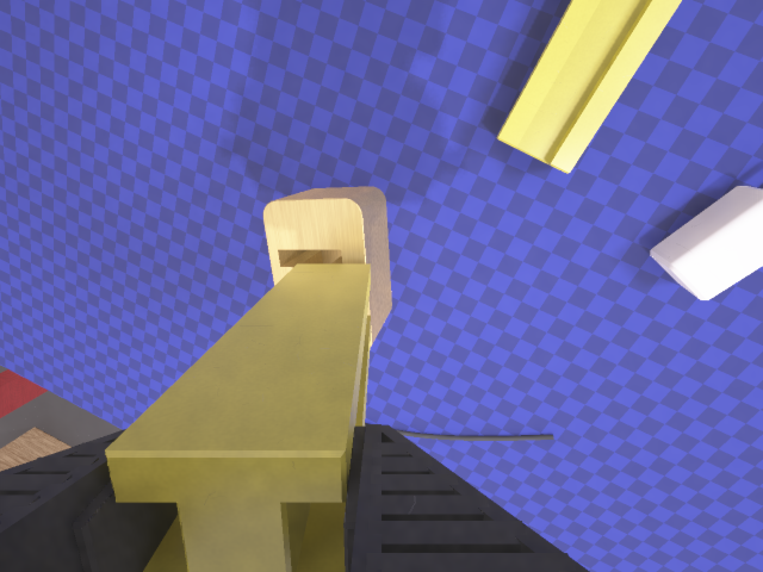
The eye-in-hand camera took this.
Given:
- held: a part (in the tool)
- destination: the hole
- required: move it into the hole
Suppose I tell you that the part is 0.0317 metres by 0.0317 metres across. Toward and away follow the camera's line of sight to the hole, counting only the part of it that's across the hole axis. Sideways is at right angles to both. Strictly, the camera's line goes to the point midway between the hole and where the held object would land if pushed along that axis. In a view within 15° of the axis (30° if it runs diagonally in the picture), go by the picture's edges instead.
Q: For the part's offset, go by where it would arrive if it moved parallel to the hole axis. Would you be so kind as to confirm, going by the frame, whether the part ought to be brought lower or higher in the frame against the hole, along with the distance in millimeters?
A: Higher, 12.6 mm

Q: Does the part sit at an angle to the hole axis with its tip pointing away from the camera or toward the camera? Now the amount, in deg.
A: away, 14.4°

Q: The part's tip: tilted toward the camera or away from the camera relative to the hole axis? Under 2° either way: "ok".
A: away

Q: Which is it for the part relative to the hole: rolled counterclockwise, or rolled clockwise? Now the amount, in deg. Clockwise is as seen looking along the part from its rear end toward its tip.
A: clockwise, 2.9°

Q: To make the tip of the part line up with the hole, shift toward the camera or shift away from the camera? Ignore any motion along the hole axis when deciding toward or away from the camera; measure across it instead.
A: away
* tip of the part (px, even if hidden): (335, 298)
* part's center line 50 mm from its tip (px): (317, 343)
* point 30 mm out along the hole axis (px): (283, 306)
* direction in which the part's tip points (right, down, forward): [0.00, -0.26, 0.97]
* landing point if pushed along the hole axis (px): (344, 288)
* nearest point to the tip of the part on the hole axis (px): (301, 291)
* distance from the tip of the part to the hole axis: 16.1 mm
